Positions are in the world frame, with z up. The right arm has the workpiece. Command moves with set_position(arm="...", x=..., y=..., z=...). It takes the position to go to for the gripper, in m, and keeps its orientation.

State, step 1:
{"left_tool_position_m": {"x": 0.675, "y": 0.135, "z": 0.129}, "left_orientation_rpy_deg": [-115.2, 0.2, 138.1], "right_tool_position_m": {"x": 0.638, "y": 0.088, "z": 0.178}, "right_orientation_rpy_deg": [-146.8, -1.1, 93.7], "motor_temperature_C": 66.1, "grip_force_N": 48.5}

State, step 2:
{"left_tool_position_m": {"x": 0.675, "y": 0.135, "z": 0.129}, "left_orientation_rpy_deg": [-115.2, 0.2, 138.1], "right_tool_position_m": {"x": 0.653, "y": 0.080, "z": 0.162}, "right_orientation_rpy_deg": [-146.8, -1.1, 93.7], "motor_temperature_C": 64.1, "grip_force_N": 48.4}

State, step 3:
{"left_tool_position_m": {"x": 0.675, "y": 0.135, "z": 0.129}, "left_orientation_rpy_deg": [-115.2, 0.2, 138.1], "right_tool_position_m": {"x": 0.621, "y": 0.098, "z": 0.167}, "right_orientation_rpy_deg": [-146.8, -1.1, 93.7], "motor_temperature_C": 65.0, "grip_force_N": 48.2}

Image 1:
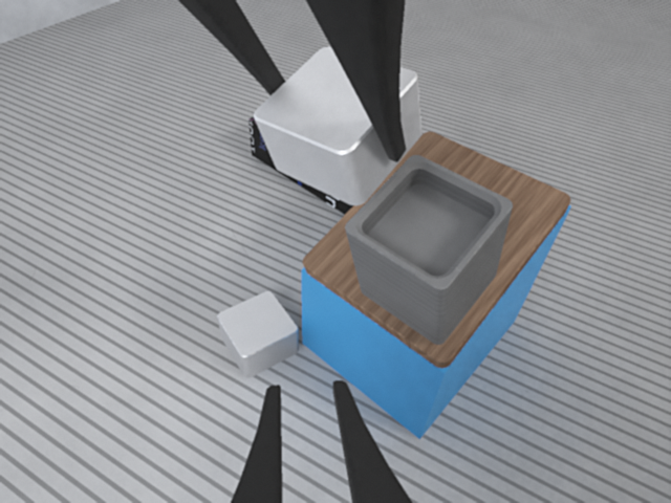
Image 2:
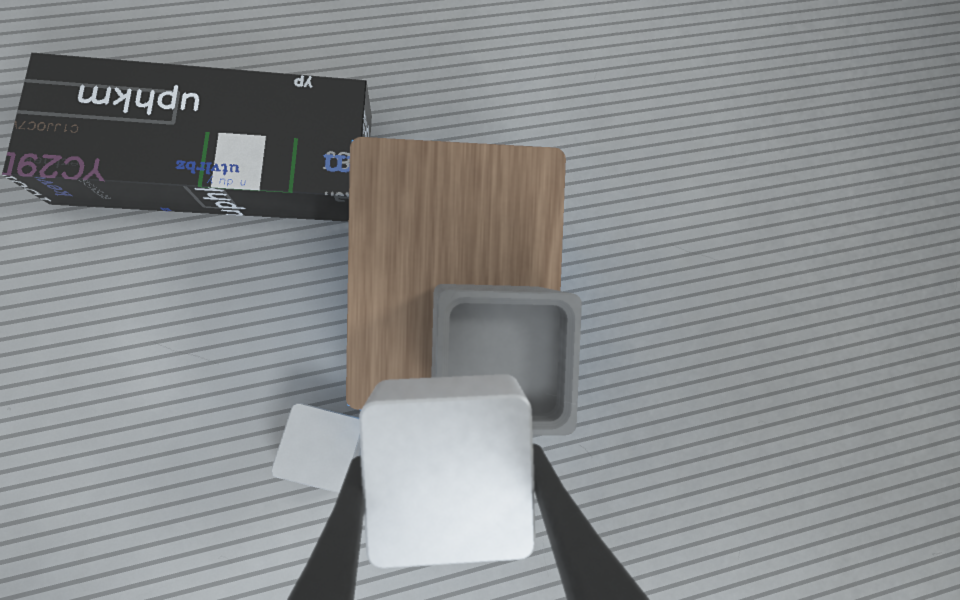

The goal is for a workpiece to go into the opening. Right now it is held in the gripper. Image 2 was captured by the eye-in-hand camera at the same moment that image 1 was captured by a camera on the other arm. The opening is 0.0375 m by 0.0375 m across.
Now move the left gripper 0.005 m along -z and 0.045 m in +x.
set_position(arm="left", x=0.720, y=0.135, z=0.124)
